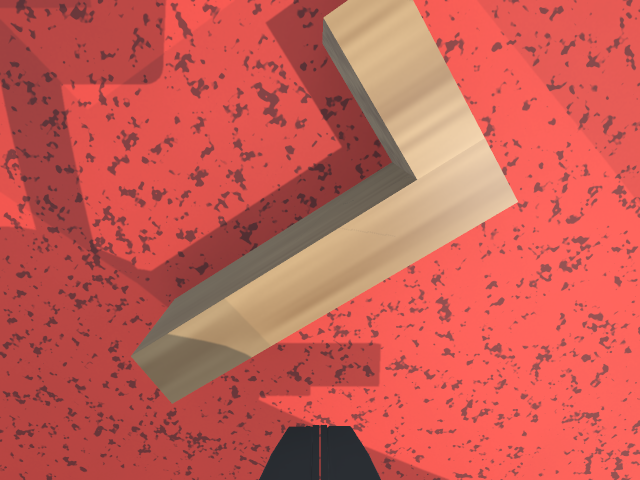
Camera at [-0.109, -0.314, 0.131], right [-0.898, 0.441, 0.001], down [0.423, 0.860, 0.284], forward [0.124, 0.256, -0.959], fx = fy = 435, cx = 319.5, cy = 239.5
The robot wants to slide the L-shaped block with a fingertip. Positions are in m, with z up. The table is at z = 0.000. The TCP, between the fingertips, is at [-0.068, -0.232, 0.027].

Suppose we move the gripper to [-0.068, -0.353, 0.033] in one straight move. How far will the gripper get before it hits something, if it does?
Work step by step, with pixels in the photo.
Path of the gripper's tip: [319, 441] to [59, 25]
Height above the table: 0.027 m to 0.033 m
After 0.027 m, a finger hits the L-shaped block at [232, 366].
Answer: About 0.027 m

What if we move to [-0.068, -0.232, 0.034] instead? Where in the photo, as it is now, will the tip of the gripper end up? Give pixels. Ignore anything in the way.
[319, 460]

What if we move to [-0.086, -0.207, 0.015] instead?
[401, 449]
